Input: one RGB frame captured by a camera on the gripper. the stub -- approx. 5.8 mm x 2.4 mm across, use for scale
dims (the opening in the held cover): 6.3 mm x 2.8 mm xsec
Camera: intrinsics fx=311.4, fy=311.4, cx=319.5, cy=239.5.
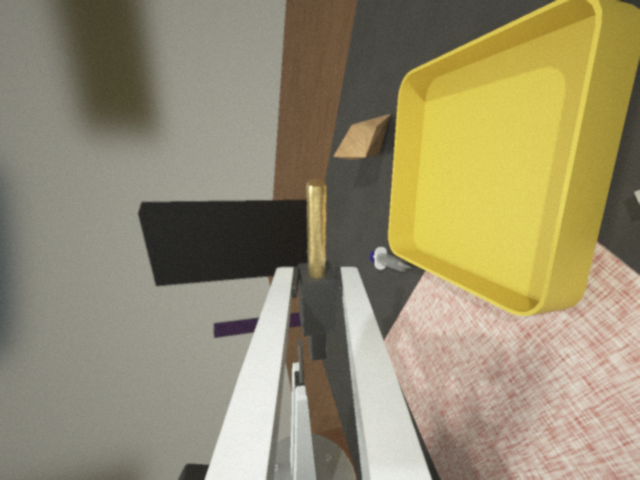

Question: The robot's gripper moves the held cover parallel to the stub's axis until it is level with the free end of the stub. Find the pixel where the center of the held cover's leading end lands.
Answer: [317, 355]
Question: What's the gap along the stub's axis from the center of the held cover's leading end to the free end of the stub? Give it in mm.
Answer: 2.5 mm
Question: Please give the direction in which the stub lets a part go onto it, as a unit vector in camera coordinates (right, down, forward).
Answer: [0.01, 0.90, 0.44]
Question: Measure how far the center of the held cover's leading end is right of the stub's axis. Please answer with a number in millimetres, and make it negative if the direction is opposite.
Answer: 8.9
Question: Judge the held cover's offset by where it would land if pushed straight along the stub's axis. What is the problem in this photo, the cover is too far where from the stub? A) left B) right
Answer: B
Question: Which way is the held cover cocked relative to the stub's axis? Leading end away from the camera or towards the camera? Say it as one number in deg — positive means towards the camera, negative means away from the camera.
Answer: -2
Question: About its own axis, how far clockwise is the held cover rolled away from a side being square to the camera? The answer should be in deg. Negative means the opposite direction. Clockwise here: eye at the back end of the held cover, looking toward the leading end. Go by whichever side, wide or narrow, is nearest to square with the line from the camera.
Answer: -9
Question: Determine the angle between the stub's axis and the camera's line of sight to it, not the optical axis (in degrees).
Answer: 46°
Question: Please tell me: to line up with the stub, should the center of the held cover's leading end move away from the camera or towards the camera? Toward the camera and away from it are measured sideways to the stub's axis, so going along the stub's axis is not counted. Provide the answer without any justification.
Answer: Away
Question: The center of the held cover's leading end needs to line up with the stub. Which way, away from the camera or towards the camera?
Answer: Away
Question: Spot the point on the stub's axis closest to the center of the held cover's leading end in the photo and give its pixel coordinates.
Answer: [300, 339]
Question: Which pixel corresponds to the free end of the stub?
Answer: [300, 342]
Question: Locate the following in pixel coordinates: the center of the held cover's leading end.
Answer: [317, 351]
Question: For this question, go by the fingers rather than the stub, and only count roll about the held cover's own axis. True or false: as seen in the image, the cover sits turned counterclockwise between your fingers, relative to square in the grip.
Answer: True
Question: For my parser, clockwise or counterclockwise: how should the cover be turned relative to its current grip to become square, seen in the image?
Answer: clockwise
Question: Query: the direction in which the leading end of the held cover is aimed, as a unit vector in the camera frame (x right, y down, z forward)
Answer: [0.00, 0.88, 0.47]
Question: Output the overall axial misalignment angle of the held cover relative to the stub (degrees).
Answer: 2°
